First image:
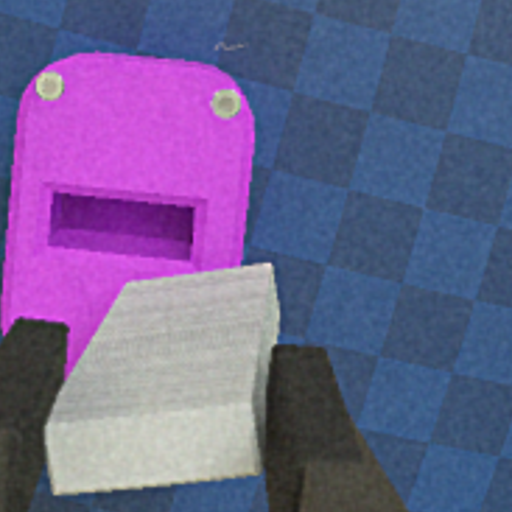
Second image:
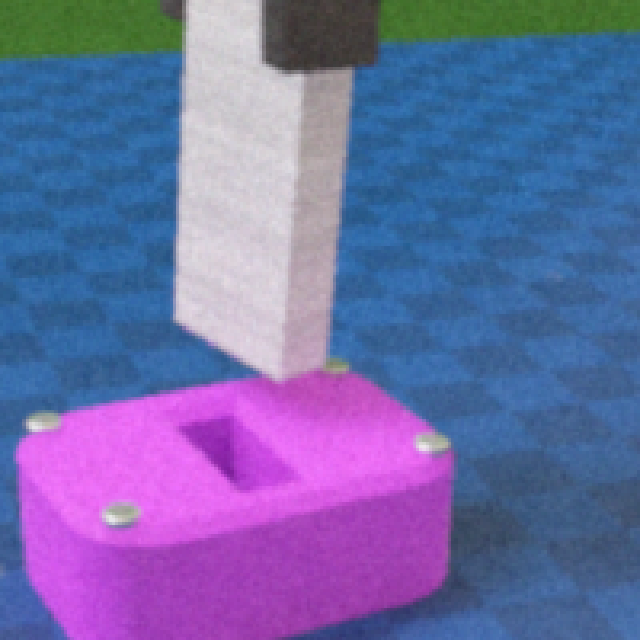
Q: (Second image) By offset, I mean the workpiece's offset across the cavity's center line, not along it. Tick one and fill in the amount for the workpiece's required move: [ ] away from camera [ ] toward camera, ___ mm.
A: Toward camera, 18 mm
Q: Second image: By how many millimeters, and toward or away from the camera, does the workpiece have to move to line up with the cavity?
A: 18 mm toward the camera.
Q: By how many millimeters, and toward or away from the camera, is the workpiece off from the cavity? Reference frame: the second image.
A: 18 mm away from the camera.
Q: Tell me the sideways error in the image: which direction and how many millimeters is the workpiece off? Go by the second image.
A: Right, 1 mm
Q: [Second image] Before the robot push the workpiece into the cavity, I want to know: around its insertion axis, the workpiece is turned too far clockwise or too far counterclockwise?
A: Too far counterclockwise
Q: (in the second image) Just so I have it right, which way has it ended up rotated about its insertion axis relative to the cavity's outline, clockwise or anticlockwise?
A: Anticlockwise
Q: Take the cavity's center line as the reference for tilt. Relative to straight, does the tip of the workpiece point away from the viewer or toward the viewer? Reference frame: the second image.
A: away
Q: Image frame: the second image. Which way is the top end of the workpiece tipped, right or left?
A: It's tipped right.
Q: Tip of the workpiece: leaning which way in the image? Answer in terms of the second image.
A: Left
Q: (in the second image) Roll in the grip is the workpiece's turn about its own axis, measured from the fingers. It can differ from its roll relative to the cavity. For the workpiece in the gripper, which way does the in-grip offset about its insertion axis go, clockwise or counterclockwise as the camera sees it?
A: counterclockwise
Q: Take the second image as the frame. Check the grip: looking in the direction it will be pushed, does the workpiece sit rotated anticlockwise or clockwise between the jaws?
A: It sits rotated anticlockwise between the jaws.
